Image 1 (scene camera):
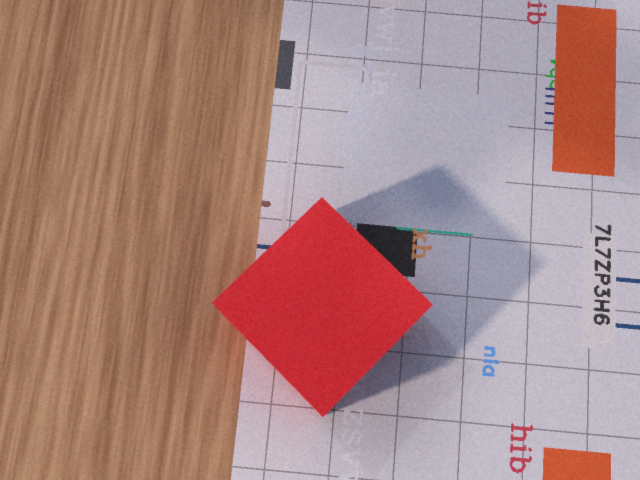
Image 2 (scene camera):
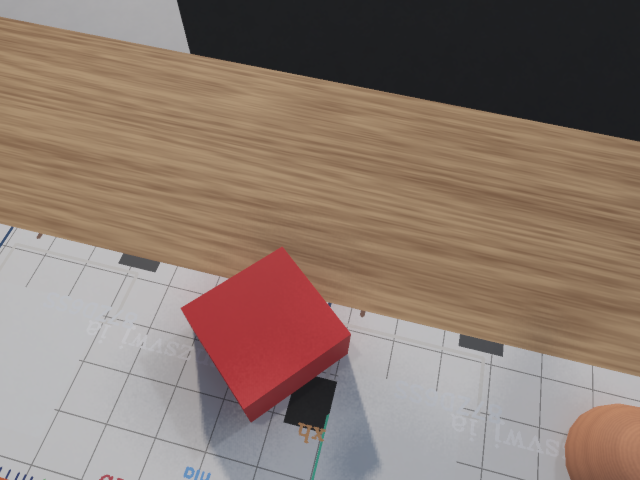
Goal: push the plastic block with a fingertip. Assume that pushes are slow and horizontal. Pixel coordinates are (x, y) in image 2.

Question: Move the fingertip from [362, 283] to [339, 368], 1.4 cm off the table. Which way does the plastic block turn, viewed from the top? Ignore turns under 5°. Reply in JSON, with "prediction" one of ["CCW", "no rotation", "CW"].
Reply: {"prediction": "CW"}
